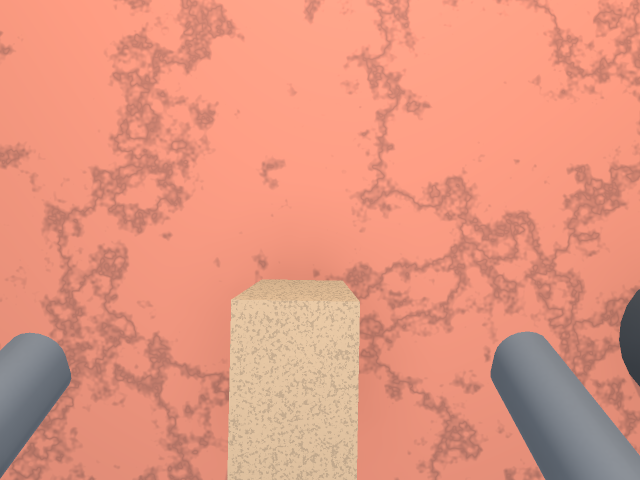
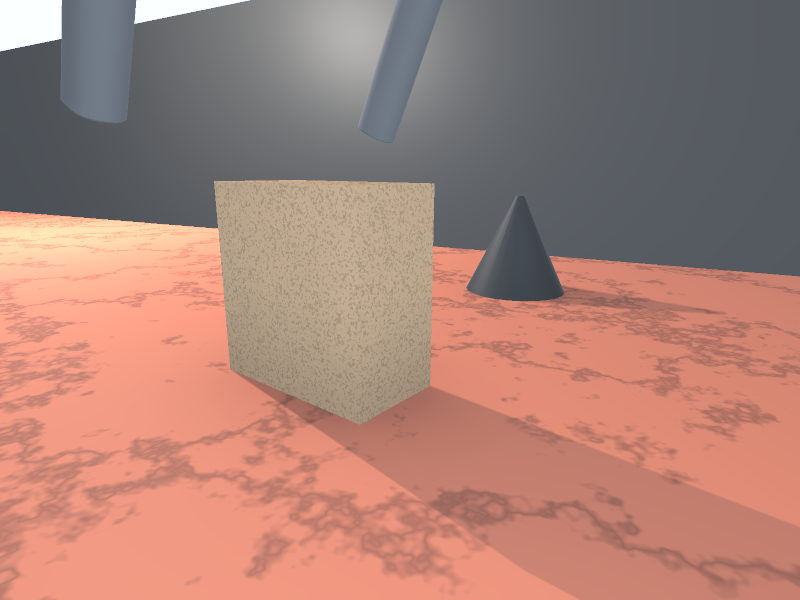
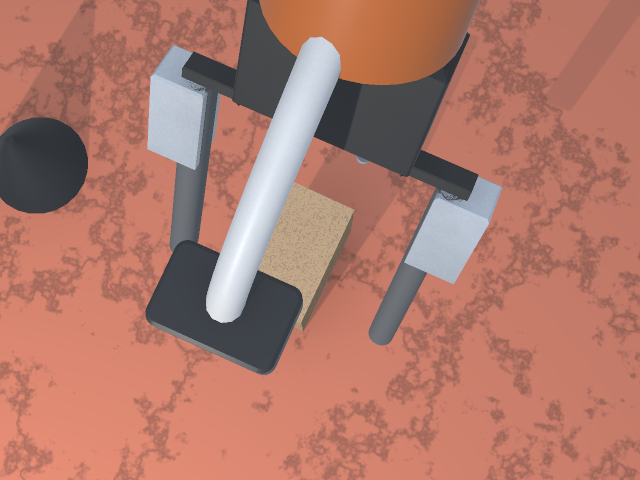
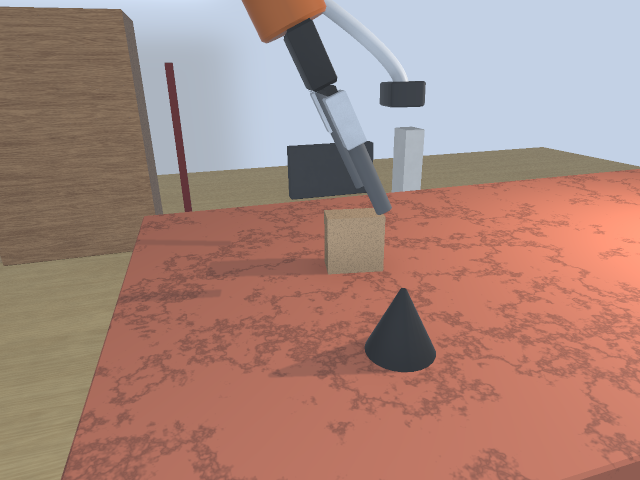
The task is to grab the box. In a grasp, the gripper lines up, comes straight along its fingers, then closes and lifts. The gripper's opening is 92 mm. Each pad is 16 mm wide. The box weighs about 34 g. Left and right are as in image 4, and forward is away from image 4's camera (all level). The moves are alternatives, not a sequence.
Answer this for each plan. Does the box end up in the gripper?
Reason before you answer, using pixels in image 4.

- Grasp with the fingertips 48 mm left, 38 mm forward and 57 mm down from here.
Open fingertips: (323, 222) and (333, 248)
Their height above the table: 24 mm
Way in: a finger hits the box at (326, 220).
Answer: No.

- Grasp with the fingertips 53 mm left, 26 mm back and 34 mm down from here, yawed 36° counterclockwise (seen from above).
Open fingertips: (296, 224) and (356, 246)
Their height above the table: 48 mm
Way in: clear.
The fingers overlap it by 7 mm from their tips.
They only catch its edge, so the first finger pushes it aside.
Answer: No.

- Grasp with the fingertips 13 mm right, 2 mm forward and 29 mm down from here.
Open fingertips: (373, 209) and (394, 235)
Their height above the table: 53 mm
Way in: clear.
The fingers overlap it by 17 mm from their tips.
Width at the pads: 32 mm
Once gripped, the pads press on it head-on.
Weight: about 34 g
Center of mass: (353, 240)
The pads can hold that.
Answer: Yes.

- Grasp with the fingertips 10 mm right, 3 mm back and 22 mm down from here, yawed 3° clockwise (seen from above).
Open fingertips: (372, 204) and (389, 230)
Their height above the table: 60 mm
Way in: clear.
The fingers overlap it by 9 mm from their tips.
Width at the pads: 32 mm
Once gripped, the pads press on it head-on.
Weight: about 34 g
Center of mass: (353, 240)
The pads can hold that.
Answer: Yes.

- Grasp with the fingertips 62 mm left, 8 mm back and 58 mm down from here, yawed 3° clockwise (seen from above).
Open fingertips: (313, 235) and (318, 266)
Their height above the table: 24 mm
Way in: clear.
Between the pads: nothing. They close 4 mm to the side of it.
Answer: No.
